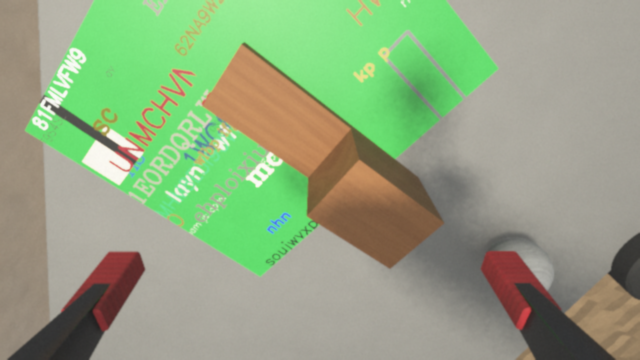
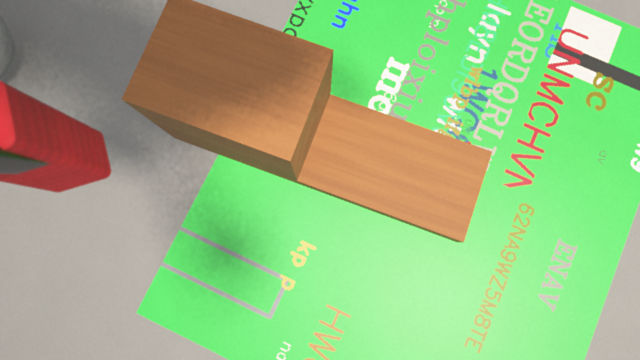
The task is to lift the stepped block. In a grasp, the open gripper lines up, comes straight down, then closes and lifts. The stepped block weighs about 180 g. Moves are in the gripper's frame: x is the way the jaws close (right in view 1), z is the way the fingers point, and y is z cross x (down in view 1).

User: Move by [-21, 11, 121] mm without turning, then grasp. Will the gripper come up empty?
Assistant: Yes

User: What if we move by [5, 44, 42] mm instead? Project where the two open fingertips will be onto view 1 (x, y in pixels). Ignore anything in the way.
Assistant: [215, 268] and [433, 268]

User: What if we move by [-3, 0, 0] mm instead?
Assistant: [134, 260] and [473, 260]

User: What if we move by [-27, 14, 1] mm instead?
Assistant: [73, 289] and [392, 288]

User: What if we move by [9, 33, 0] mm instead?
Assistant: [191, 329] and [484, 328]

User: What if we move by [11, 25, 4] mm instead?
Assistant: [194, 304] and [489, 303]

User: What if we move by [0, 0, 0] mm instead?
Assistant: [143, 260] and [482, 260]

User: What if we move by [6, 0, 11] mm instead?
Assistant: [175, 238] and [484, 238]
